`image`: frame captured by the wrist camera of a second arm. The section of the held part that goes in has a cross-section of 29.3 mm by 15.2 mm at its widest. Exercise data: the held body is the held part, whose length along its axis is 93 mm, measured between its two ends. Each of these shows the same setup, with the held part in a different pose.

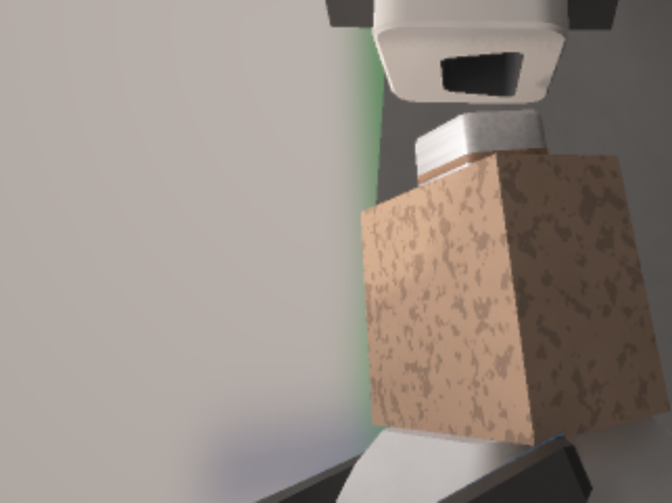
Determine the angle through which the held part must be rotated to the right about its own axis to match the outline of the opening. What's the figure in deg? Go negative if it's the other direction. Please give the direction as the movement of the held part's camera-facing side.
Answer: -31.6
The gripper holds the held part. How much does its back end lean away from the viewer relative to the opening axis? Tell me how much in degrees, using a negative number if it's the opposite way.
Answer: -0.2
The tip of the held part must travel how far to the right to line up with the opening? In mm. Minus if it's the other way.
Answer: 2.1
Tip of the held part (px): (469, 128)

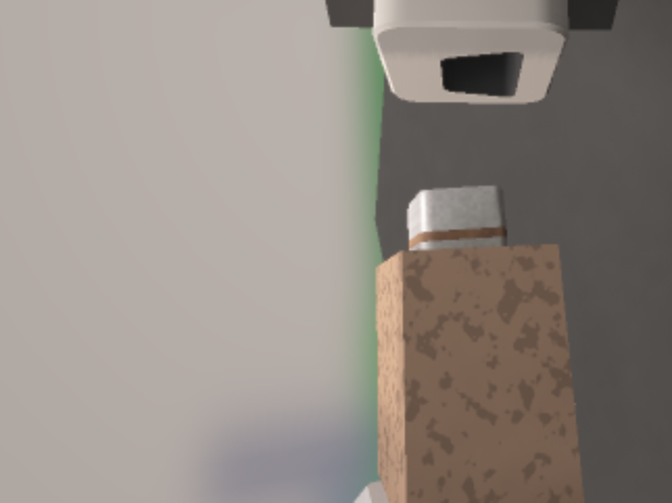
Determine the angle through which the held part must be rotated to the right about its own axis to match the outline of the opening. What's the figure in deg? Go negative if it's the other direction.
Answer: -11.1
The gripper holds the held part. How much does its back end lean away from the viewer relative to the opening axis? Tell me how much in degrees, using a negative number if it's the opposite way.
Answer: 1.0
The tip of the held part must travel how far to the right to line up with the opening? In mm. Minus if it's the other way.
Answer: 5.7
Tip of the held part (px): (450, 196)

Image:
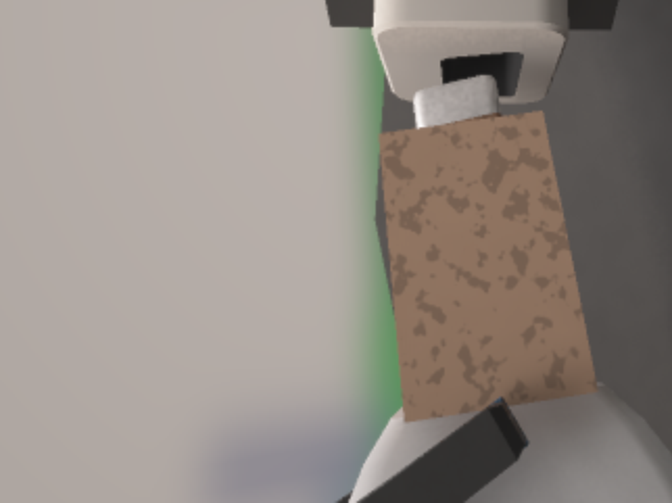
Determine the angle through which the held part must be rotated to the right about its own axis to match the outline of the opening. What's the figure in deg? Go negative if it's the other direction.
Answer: 0.1
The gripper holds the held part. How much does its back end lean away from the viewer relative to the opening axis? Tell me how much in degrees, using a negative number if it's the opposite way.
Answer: -2.1
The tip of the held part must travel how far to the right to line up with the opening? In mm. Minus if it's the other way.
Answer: 5.1
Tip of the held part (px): (454, 103)

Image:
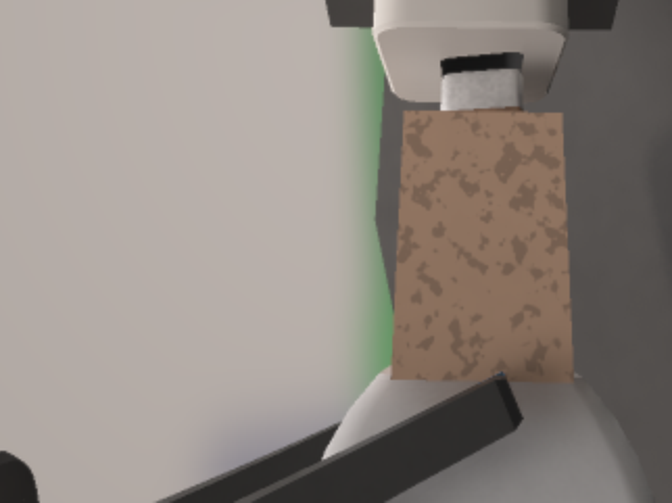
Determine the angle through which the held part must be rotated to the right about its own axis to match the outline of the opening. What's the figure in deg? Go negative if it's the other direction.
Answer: 0.0
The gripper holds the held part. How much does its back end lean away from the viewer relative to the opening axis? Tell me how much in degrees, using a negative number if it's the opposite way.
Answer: 0.0
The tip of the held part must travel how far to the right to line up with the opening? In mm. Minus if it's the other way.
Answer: 0.0
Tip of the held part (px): (480, 89)

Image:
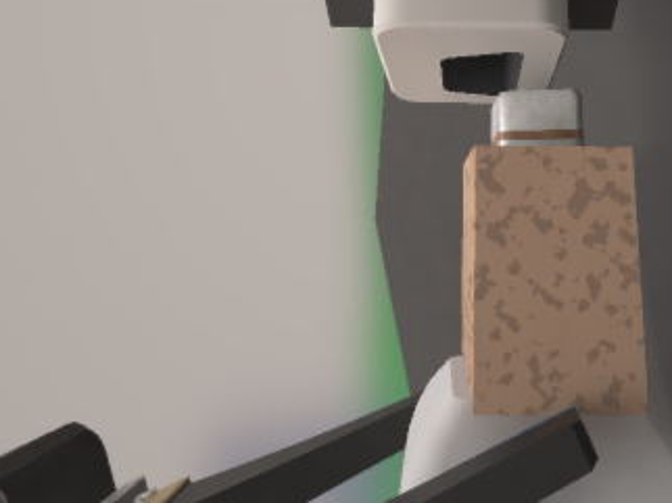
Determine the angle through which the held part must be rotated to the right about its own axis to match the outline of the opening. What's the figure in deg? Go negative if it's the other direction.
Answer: -2.4
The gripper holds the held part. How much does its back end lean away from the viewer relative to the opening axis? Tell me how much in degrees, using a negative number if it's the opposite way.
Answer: 7.2
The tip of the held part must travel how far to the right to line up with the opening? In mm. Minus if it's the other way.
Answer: -10.4
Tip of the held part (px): (531, 100)

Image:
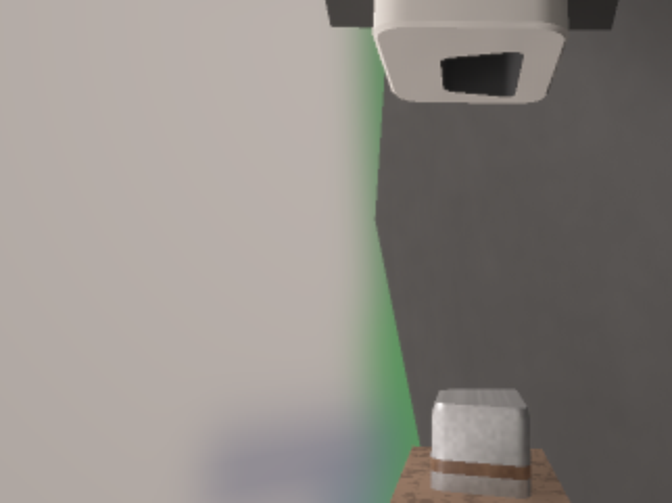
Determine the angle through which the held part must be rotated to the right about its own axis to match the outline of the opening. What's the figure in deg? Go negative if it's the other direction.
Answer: 0.0
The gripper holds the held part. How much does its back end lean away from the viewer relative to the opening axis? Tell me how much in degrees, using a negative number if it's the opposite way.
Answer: 0.1
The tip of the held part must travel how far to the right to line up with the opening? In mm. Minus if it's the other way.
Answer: 0.0
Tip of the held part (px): (479, 396)

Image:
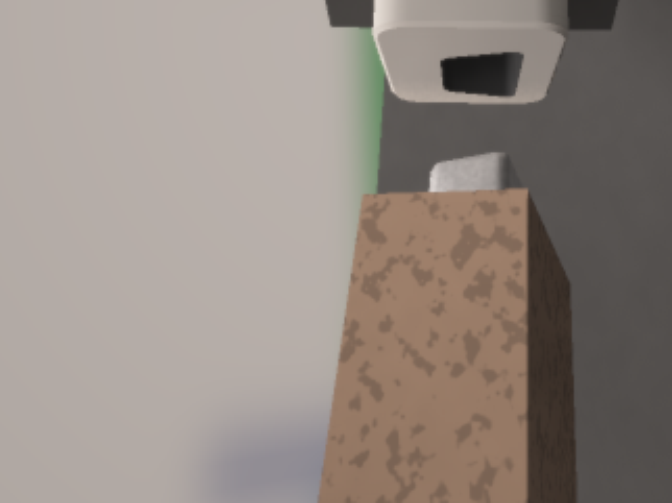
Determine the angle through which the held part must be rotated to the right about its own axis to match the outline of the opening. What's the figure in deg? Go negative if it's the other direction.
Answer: 14.1
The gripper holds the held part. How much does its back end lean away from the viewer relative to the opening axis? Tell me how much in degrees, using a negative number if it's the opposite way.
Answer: -12.2
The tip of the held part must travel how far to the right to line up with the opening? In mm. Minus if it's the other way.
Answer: -0.6
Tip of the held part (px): (483, 184)

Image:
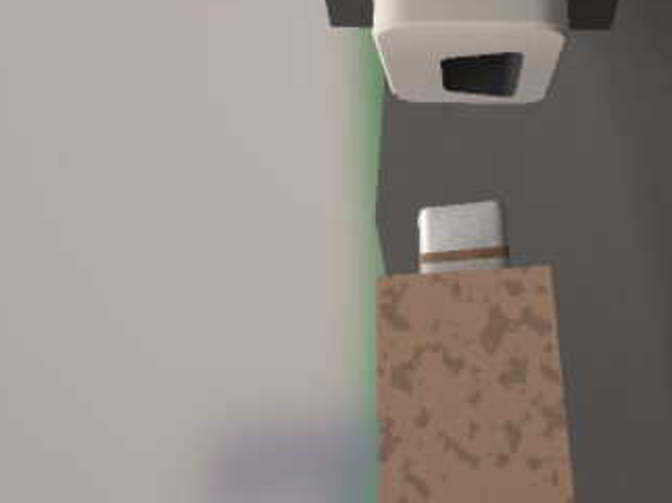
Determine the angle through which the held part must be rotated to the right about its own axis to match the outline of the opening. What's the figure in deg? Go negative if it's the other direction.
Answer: 0.8
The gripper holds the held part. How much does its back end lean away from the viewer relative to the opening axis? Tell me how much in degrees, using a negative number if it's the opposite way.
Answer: -0.2
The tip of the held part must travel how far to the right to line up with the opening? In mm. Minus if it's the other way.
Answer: 3.3
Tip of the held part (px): (462, 213)
